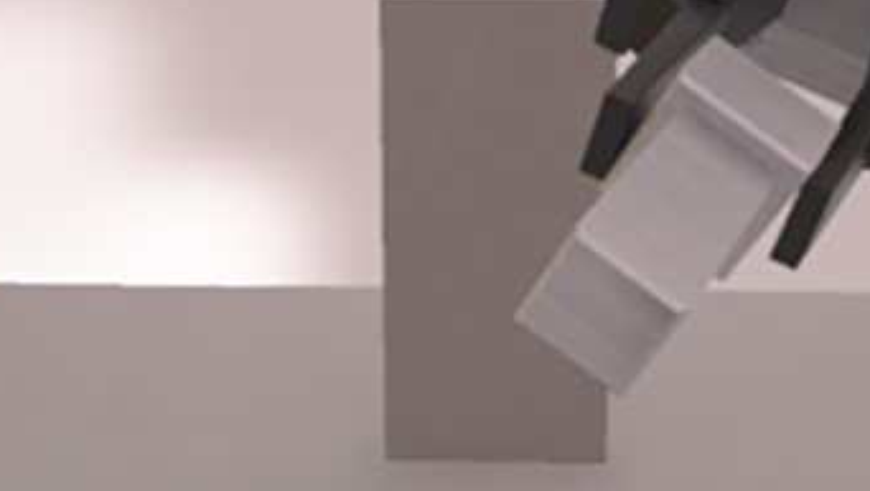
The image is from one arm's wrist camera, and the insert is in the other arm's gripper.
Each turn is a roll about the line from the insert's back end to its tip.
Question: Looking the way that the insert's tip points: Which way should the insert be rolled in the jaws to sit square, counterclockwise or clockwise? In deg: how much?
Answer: clockwise, 13°
